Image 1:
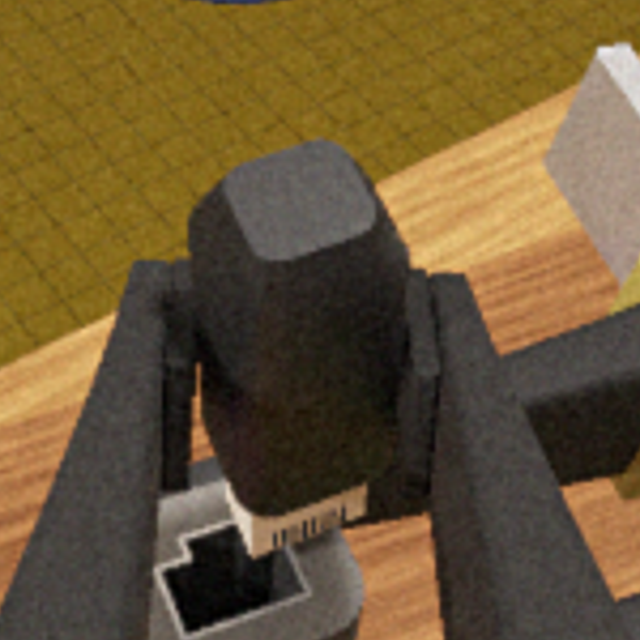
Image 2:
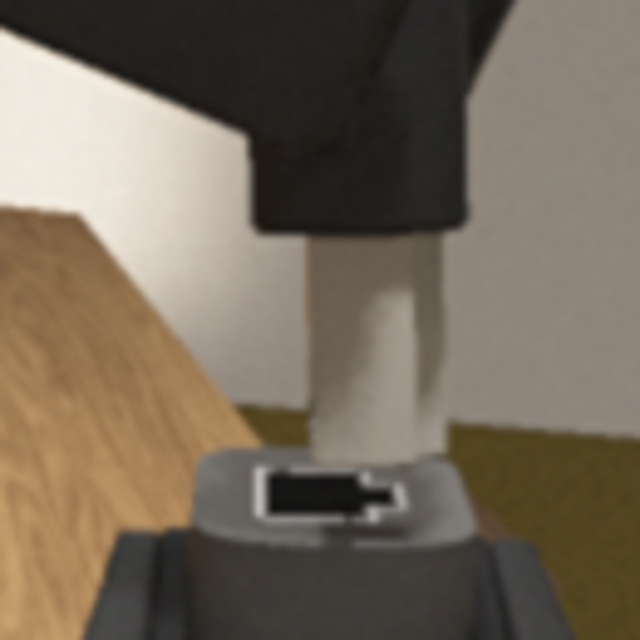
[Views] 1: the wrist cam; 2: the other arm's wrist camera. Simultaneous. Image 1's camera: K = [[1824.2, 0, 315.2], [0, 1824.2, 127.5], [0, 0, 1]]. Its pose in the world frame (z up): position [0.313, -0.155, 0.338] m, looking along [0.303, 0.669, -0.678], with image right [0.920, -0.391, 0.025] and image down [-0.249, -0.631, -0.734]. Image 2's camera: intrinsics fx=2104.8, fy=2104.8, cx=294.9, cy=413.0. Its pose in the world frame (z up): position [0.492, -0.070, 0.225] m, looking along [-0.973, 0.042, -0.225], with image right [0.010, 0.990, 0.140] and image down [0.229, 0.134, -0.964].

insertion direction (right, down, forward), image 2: [-0.03, 0.97, 0.22]
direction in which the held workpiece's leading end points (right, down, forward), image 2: [0.03, 0.99, 0.15]
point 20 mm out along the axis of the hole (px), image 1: (239, 474)
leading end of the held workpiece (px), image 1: (295, 507)

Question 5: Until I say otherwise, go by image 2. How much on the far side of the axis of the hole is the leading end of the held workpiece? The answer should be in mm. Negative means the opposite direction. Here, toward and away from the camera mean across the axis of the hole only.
-7
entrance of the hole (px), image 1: (232, 581)
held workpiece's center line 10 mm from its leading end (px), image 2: (357, 304)

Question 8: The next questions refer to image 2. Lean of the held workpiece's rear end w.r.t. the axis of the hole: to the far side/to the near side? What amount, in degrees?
4 degrees to the far side

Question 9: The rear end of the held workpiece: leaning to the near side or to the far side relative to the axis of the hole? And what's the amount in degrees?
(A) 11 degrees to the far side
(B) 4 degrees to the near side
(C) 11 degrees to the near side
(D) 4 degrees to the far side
D
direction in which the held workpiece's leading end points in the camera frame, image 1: [-0.01, 0.60, 0.80]
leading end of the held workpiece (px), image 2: (360, 453)
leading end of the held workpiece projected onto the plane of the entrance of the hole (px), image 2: (357, 524)

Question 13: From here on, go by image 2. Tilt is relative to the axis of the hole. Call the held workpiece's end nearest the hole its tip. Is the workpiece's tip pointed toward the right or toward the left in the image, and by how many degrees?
Toward the right, 3°

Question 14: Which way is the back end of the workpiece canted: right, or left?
It's canted left.
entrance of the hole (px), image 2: (314, 494)
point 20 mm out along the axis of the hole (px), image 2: (324, 213)
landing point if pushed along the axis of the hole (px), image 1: (292, 533)
